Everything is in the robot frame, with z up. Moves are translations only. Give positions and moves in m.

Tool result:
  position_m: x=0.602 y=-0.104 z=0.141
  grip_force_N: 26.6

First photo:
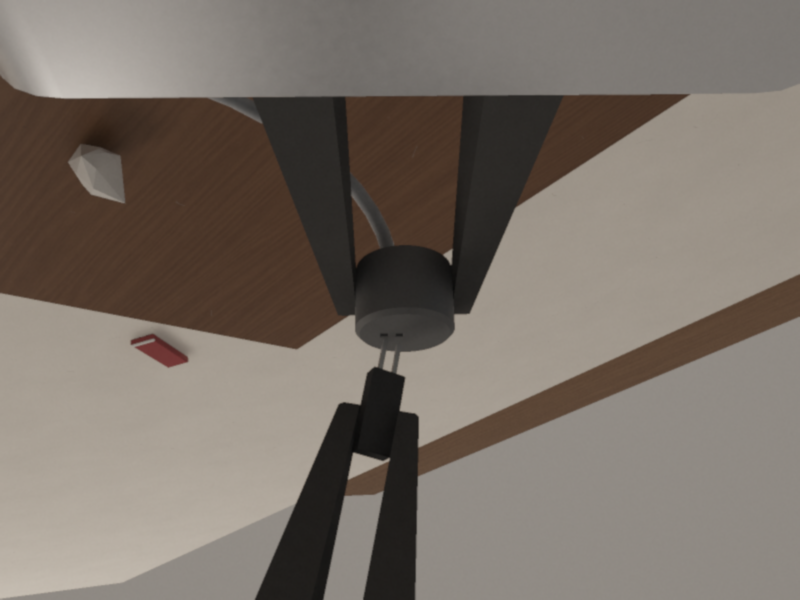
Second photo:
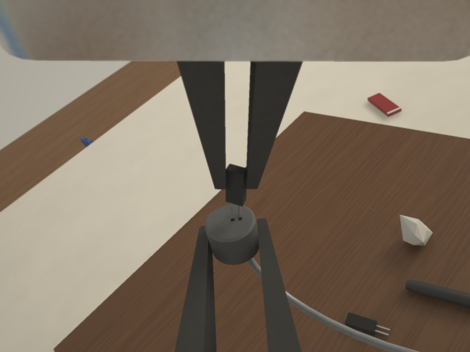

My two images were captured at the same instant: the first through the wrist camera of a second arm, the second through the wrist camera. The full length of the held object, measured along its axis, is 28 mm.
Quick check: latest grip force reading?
26.6 N
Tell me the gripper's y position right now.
-0.104 m
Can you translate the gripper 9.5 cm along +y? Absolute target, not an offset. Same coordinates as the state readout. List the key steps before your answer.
Now at x=0.602 y=-0.104 z=0.141
Move by x=0.000 y=0.095 z=0.000
x: 0.602 + 0.000 = 0.602
y: -0.104 + 0.095 = -0.009
z: 0.141 + 0.000 = 0.141
So: x=0.602 y=-0.009 z=0.141
